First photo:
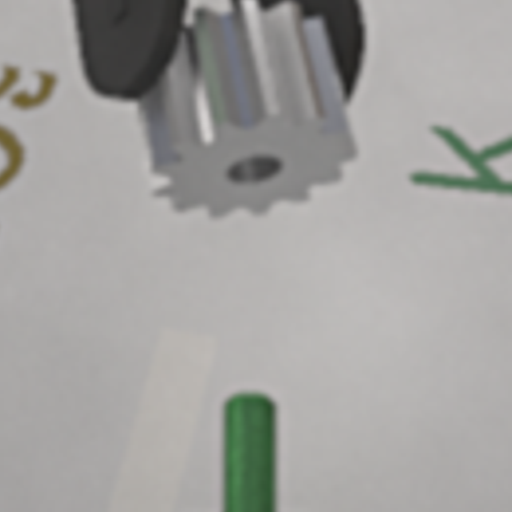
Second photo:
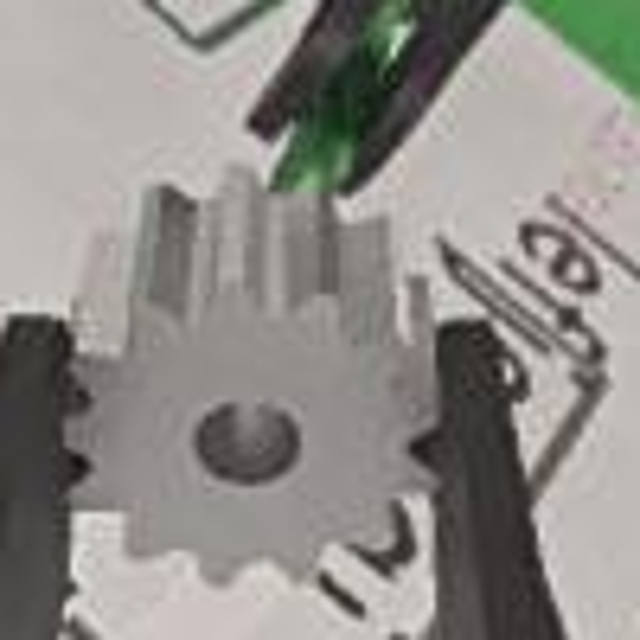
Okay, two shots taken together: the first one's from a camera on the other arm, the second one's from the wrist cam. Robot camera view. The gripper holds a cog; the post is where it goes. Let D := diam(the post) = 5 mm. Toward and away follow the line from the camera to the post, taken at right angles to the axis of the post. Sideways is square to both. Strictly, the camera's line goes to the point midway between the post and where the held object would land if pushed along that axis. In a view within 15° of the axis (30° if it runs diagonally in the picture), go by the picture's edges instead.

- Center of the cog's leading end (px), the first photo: x=254, y=170
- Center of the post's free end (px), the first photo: x=250, y=397
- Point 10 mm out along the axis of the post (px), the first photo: x=251, y=302
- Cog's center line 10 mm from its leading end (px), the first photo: x=237, y=89
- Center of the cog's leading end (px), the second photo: x=252, y=314
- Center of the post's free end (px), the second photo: x=299, y=196
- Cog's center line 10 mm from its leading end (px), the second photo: x=248, y=403
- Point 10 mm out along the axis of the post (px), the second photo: x=277, y=249
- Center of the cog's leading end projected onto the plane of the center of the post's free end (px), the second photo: x=310, y=178
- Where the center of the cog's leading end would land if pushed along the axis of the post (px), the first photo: x=252, y=391
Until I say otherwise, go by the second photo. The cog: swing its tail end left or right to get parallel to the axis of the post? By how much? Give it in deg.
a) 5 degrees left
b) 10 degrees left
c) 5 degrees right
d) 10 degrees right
b
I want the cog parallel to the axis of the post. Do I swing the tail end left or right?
Left
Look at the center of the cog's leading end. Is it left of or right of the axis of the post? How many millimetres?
0 mm
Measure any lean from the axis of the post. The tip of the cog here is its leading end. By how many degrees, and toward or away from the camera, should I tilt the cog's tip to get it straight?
3 degrees, away from the camera.
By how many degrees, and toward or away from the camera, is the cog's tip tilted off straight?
3 degrees, toward the camera.
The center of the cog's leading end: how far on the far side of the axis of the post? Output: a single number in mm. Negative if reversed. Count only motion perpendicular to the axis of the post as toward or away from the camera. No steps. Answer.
-2
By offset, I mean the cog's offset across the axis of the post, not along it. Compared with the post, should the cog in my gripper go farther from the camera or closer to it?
It should go farther from the camera.
